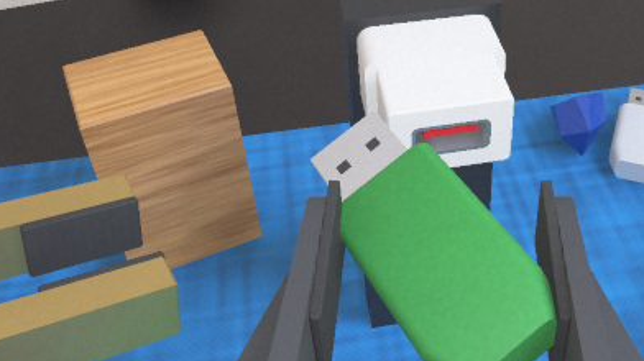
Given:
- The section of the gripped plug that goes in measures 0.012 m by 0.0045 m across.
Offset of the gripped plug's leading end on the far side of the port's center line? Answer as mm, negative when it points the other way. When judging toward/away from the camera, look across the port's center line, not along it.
-16
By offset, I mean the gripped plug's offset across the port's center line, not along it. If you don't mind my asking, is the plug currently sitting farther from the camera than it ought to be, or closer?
closer
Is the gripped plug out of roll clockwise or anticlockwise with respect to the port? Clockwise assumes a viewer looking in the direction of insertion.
anticlockwise
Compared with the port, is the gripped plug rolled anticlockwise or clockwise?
anticlockwise
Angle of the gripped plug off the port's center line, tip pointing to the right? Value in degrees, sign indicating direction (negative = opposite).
-19
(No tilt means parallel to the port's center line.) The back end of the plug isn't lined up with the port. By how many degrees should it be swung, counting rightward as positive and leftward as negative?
-19°
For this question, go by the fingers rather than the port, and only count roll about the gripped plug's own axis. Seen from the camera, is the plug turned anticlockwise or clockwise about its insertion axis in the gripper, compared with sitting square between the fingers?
Anticlockwise
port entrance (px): [451, 138]
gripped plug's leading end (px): [347, 142]
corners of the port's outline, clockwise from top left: [415, 131], [487, 121], [486, 144], [415, 154]
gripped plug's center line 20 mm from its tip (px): [413, 225]
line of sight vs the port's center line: 43°
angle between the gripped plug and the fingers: 31°
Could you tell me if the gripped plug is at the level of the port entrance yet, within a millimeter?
no
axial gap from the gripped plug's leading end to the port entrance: 12 mm
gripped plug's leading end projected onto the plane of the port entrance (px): [338, 94]
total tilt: 19°
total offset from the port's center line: 23 mm
